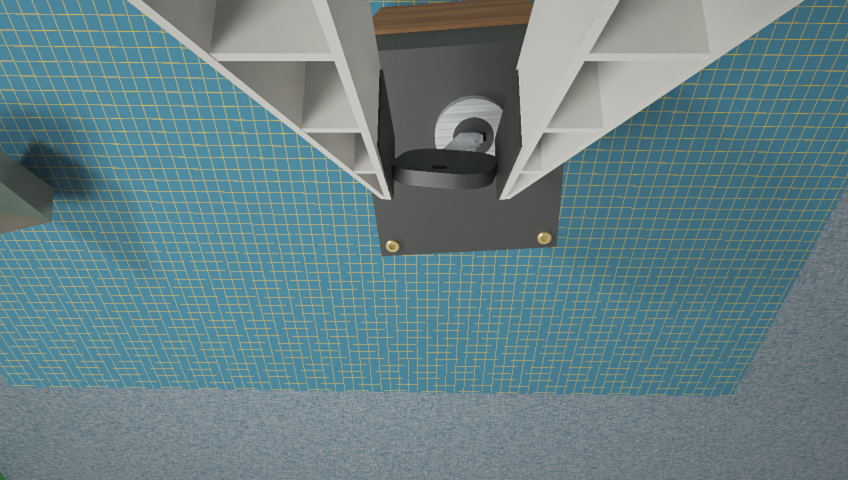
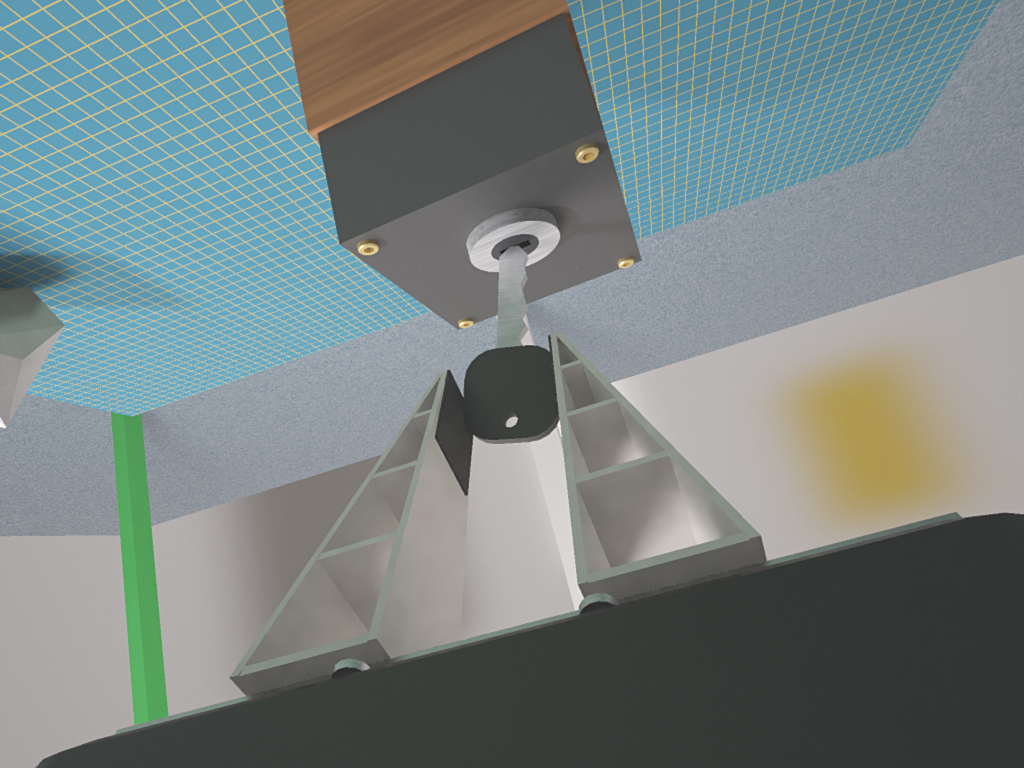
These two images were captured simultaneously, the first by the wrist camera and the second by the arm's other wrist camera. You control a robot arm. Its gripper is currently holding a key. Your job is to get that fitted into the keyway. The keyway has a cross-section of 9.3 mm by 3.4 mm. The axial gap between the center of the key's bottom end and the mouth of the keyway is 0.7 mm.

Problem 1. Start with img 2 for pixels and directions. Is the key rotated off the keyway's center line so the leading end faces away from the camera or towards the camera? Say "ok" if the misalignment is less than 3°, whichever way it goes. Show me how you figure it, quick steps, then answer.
If it were straight, the key would be seen about 62° from end-on
It's seen about 55° from end-on
Its back end leans 62 - 55 = 7° towards the camera, so its leading end points away from the camera
Answer: away

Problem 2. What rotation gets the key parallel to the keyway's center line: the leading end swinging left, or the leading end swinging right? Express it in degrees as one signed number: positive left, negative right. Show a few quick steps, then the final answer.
Leading end at (515, 249)
50 mm back along its center line: (511, 409)
If it were straight, that would be at (561, 409)
The difference has a component of 46.6 px left
At about 3.74 px/mm, that's 46.6 / 3.74 = 12.5 mm
Its back end leans asin(12.5 / 50) = 14° that way, so its leading end points right
Answer: 14

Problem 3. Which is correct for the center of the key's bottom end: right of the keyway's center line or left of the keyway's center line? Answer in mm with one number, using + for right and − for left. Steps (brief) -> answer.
Leading end at (515, 249), keyway at (515, 247)
Gap along the axis ≈ 0.7 mm
Pushed straight in, it lands at (514, 247)
Its miss has a component of 0.3 px left
Scale that way ≈ 3.41 px/mm
Offset = 0.3 / 3.41 = 0.1 mm
Answer: -0.1
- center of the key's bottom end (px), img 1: (473, 136)
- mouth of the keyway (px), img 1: (473, 137)
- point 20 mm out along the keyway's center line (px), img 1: (477, 159)
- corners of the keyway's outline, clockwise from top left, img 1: (460, 133), (486, 132), (486, 141), (460, 142)
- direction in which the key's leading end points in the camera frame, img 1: [0.24, -0.38, 0.89]
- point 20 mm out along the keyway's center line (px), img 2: (532, 308)
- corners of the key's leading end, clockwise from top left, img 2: (509, 247), (518, 245), (520, 251), (512, 252)
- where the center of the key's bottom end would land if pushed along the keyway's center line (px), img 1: (473, 135)
